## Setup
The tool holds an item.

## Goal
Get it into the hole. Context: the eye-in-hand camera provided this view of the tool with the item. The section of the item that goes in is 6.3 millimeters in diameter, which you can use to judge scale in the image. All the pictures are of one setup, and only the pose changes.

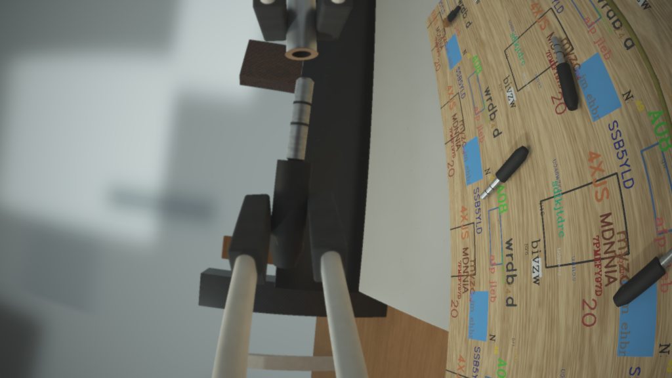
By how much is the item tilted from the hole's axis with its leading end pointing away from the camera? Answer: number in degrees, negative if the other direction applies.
1
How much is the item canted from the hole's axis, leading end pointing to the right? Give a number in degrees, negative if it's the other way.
8

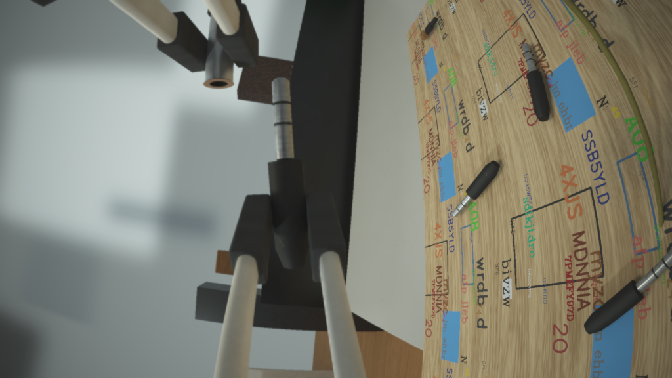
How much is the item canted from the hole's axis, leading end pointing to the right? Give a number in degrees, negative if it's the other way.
-2

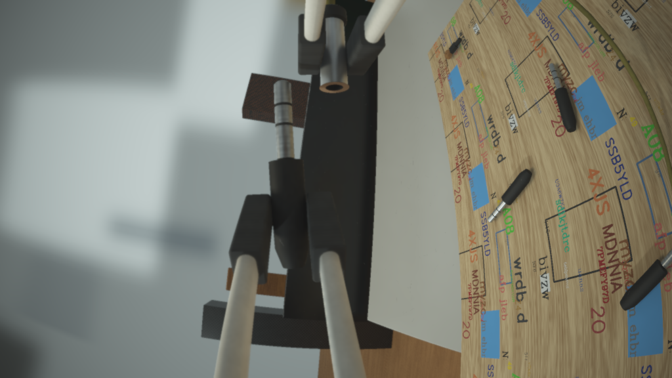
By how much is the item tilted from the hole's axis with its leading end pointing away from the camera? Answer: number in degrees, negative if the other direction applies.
0
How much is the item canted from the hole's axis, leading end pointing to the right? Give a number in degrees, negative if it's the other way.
-2

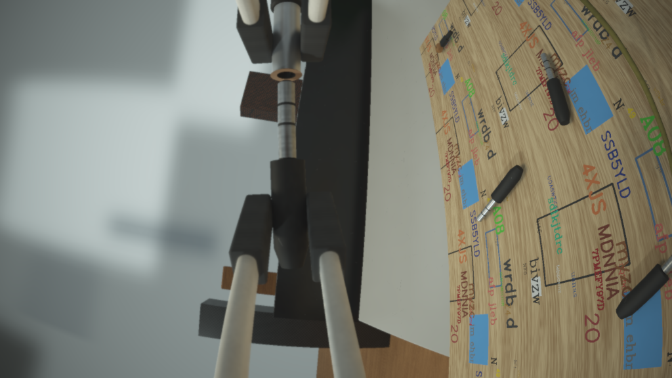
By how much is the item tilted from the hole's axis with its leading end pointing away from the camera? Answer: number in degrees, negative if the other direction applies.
0
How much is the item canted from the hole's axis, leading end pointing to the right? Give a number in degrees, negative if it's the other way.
0

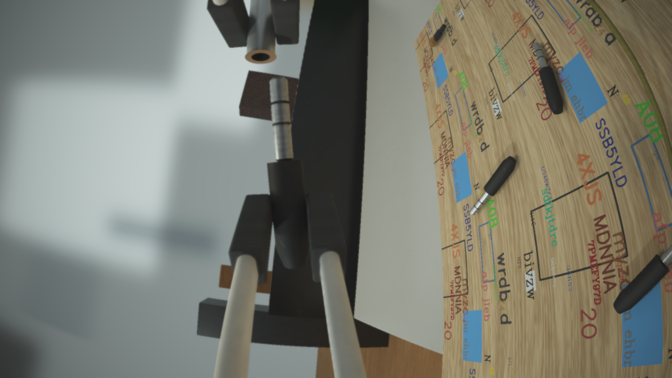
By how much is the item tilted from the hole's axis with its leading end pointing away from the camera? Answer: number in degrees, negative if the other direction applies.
-6
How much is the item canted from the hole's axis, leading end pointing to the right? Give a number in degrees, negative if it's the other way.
-4

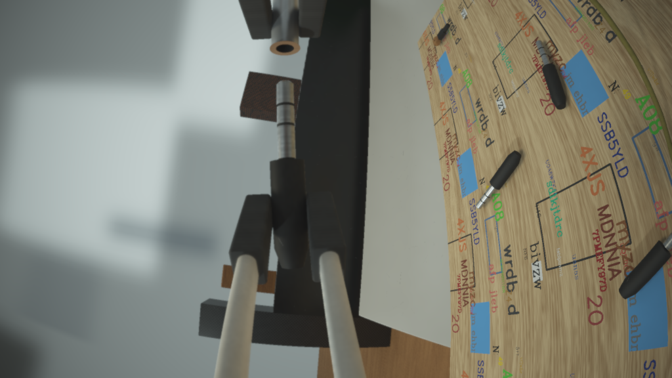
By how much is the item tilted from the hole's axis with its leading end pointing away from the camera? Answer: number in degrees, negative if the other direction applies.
0
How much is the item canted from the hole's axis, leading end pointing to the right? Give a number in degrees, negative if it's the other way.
0

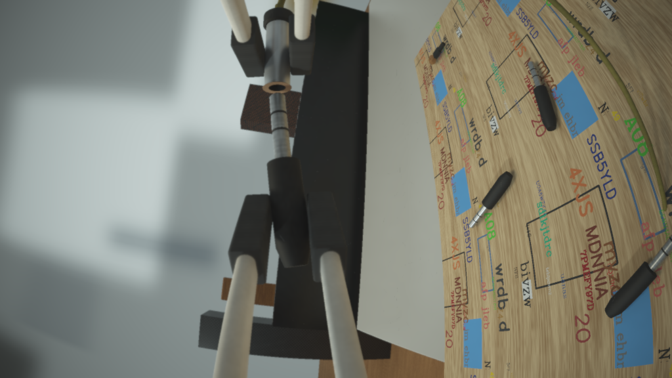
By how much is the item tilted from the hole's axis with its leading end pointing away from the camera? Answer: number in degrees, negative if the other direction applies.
12
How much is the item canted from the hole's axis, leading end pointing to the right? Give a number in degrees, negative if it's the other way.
-4

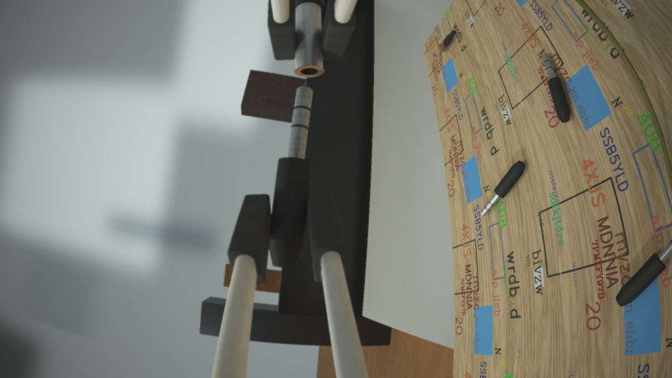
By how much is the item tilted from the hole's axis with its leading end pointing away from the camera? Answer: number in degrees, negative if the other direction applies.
8
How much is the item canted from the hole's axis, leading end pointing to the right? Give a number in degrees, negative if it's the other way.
8
